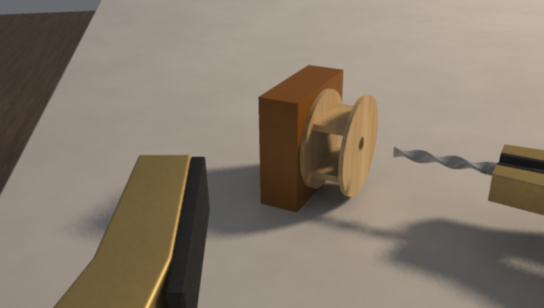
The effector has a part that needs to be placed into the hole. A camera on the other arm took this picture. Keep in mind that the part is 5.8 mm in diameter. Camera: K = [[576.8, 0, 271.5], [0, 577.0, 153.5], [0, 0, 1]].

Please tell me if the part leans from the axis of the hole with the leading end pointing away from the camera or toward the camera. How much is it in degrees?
Toward, 2°

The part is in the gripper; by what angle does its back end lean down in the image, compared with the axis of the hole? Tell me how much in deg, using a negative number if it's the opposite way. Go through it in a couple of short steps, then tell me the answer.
Leading end at (394, 151)
30 mm back along its center line: (464, 164)
If it were straight, that would be at (463, 165)
The difference has a component of 1.3 px up in the image
At about 2.38 px/mm, that's 1.3 / 2.38 = 0.5 mm
Its back end leans asin(0.5 / 30) = 1° that way, so its leading end points down in the image
Final answer: -1
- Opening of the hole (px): (361, 144)
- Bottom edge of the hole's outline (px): (359, 151)
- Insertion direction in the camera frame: [-0.89, -0.19, 0.42]
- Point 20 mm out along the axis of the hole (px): (404, 152)
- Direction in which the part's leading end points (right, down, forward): [-0.91, -0.17, 0.39]
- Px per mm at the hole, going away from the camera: 0.6
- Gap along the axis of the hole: 15.2 mm
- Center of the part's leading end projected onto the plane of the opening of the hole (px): (361, 145)
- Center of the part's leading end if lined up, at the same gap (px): (394, 150)
